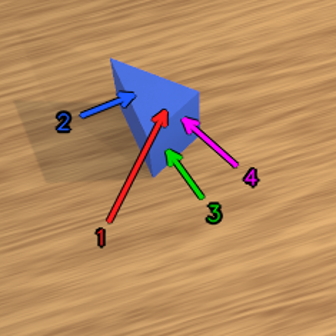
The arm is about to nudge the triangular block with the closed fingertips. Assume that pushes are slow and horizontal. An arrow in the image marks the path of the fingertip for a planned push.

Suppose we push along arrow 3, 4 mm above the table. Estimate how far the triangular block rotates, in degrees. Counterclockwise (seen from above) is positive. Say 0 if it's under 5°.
0
